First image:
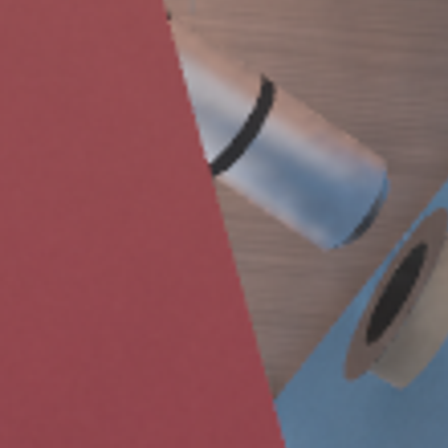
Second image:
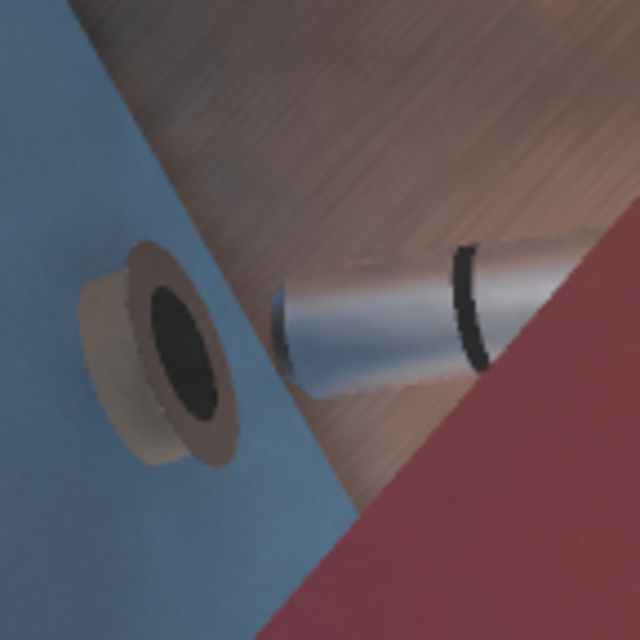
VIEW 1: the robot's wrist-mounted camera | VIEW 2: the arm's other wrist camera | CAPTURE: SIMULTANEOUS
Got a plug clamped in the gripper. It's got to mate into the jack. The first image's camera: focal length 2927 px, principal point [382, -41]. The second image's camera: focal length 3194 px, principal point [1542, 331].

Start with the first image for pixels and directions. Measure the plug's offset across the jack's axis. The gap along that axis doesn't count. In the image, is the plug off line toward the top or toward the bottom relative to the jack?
Toward the top
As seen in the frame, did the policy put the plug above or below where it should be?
Above
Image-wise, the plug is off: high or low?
High
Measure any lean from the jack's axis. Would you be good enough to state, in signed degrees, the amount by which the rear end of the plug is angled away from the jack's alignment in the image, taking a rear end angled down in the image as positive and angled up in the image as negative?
-3.5°
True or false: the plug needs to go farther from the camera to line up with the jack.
False
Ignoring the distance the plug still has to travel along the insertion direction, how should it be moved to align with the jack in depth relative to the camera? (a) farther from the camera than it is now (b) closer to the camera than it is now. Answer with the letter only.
b
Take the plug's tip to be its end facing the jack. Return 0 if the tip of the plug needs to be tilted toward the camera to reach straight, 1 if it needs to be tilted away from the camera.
0
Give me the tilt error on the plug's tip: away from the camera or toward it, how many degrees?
Away from the camera, 8.6°
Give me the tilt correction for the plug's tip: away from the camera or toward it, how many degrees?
Toward the camera, 8.6°
